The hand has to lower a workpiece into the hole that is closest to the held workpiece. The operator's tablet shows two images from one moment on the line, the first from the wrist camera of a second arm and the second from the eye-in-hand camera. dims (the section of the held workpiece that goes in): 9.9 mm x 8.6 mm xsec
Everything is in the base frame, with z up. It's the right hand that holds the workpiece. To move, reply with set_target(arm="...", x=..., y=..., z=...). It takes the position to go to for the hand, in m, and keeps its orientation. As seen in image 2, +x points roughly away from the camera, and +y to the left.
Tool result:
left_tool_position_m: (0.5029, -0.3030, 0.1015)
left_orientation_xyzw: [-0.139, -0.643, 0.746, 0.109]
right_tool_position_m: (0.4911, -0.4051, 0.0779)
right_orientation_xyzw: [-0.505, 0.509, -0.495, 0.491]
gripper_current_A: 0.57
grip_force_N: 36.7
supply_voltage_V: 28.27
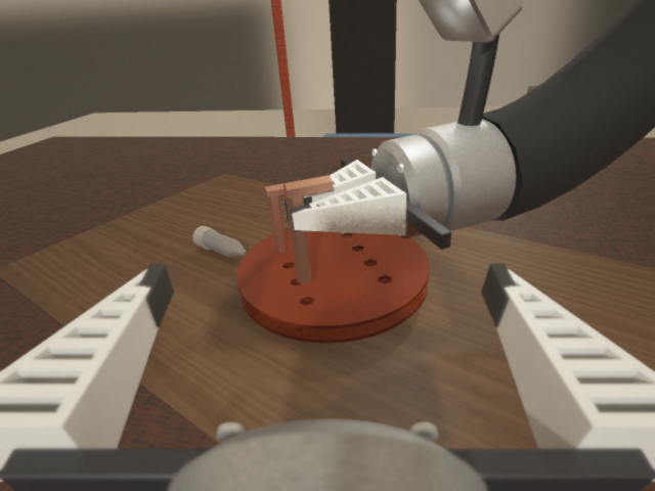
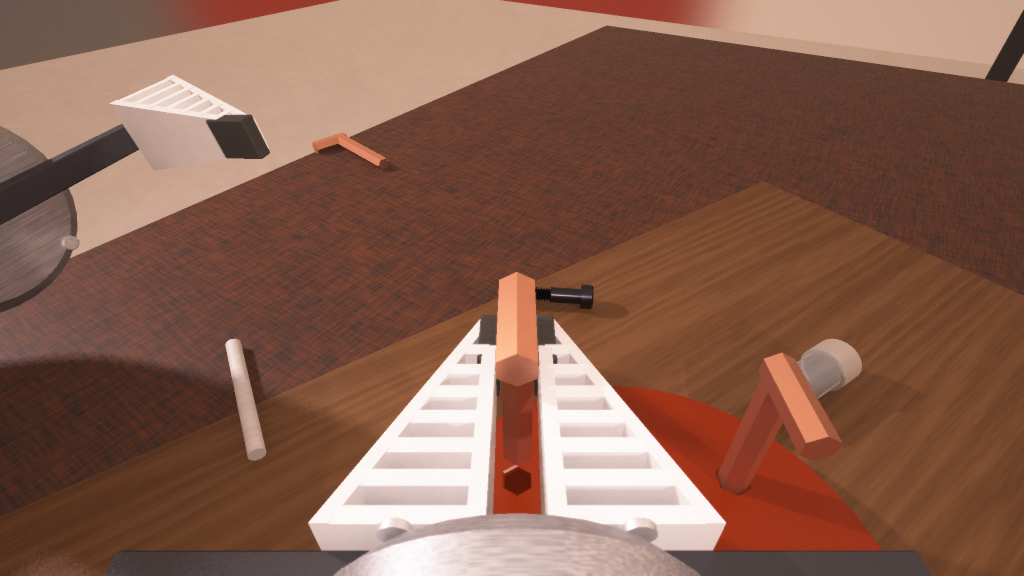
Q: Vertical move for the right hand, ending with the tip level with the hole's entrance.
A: set_target(arm="right", x=0.4911, y=-0.4051, z=0.0622)

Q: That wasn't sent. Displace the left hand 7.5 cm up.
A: set_target(arm="left", x=0.5029, y=-0.3030, z=0.1765)
